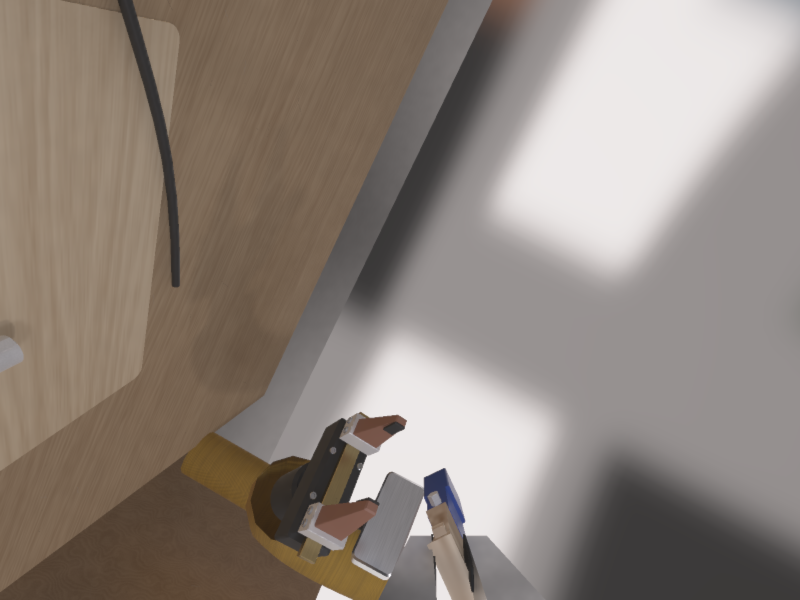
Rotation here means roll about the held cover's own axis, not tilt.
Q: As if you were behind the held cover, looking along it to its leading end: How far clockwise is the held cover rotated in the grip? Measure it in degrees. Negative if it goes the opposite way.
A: -24.6
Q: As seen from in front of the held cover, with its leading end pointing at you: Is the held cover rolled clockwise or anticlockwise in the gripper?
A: Clockwise
